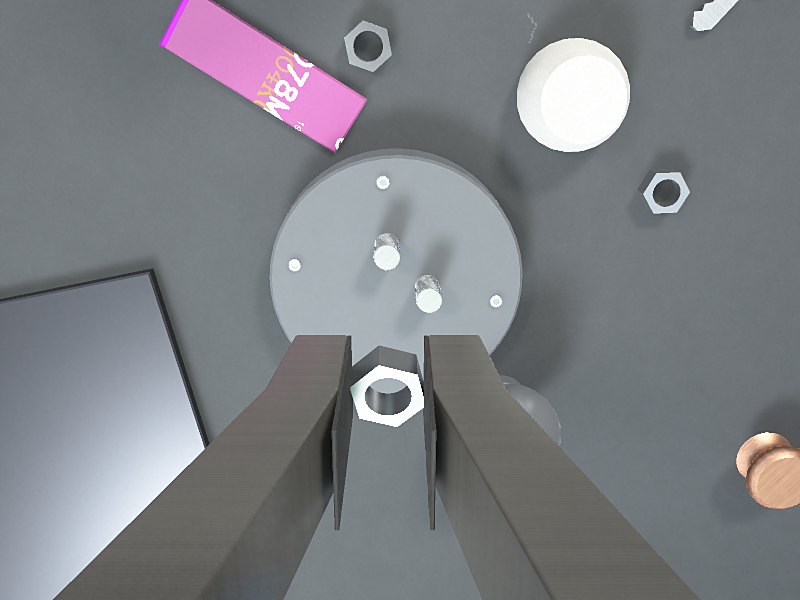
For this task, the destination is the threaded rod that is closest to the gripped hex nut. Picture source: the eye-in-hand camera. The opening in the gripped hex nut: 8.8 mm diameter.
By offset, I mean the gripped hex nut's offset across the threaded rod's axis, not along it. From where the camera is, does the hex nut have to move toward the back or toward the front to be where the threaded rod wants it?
back
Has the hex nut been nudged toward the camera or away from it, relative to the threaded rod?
Toward it
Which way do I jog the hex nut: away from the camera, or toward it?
away
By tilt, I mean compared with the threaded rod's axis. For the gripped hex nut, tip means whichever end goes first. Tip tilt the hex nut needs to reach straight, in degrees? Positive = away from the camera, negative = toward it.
+11°
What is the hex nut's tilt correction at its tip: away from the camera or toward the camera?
The tip needs 11° away from the camera.
